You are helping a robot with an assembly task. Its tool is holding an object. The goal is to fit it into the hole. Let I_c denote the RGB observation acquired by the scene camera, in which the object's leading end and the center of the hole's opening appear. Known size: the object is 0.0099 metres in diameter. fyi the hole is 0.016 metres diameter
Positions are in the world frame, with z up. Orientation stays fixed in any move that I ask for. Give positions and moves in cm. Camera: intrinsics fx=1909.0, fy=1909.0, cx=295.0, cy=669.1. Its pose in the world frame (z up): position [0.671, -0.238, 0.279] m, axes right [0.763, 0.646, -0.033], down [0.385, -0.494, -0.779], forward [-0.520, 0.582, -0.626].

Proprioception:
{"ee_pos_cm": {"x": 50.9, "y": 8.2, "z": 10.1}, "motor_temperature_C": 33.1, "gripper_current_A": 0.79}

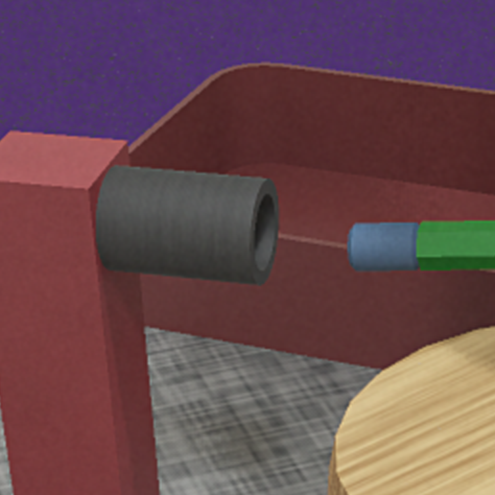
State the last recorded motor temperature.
33.1 C
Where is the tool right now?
{"x": 50.9, "y": 8.2, "z": 10.1}
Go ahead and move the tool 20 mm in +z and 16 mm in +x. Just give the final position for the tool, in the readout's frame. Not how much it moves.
{"x": 52.5, "y": 8.2, "z": 12.1}
